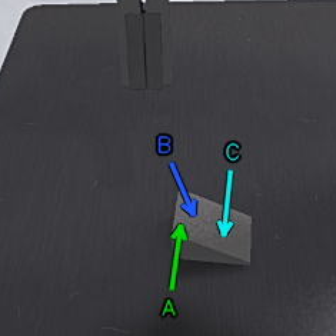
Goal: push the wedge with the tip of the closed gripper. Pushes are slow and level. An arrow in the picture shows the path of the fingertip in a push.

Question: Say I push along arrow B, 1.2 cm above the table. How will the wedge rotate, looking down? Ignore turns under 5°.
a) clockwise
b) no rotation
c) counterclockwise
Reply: c
